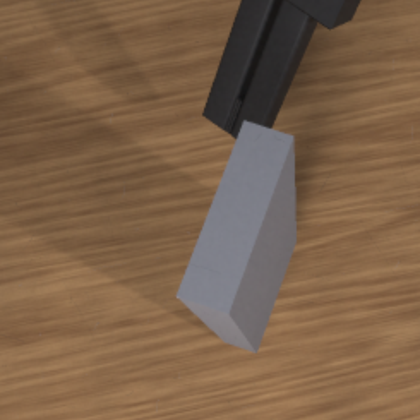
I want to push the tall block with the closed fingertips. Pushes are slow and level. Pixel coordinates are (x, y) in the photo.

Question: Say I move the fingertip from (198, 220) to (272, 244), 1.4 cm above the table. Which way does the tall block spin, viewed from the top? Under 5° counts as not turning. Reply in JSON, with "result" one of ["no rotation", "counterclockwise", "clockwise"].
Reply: {"result": "clockwise"}
